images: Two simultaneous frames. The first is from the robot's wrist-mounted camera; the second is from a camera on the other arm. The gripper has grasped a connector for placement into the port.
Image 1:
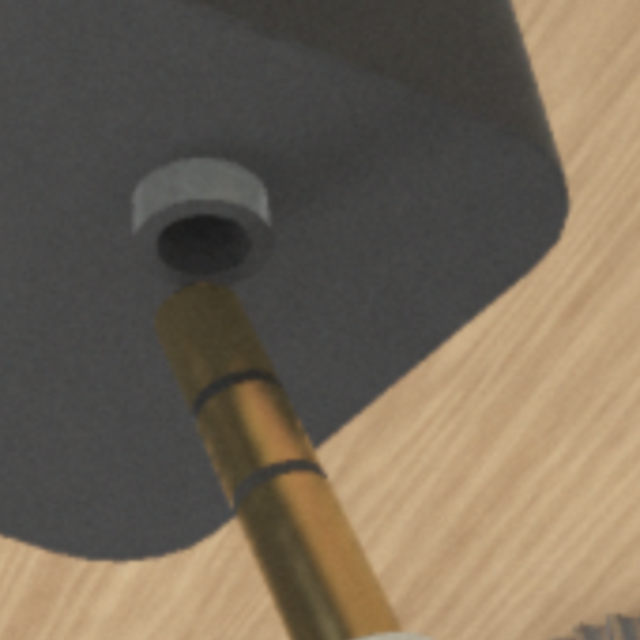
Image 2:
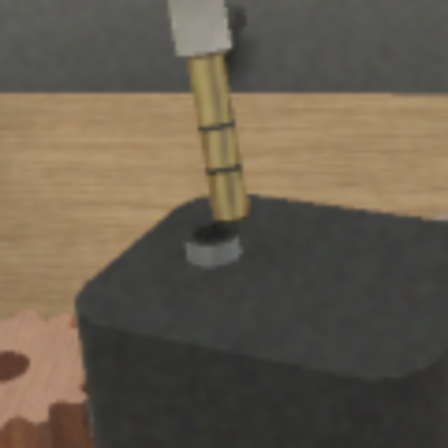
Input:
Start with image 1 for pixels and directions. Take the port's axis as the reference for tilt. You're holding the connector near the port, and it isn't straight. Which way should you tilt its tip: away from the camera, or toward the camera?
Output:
toward

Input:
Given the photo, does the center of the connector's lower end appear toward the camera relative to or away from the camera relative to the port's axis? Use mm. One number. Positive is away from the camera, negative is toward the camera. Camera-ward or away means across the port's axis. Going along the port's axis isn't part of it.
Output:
3.8

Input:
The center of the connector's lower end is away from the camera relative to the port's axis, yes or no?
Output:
Yes
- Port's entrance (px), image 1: (203, 245)
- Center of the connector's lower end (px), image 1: (192, 305)
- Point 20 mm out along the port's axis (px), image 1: (226, 490)
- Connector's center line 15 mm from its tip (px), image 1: (270, 473)
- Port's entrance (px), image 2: (211, 233)
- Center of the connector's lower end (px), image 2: (232, 221)
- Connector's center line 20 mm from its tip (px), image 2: (213, 108)
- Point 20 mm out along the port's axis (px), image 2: (200, 127)
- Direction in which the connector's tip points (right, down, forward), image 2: [0.17, 0.99, 0.05]
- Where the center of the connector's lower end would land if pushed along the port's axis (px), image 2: (233, 233)
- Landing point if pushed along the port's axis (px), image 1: (190, 280)
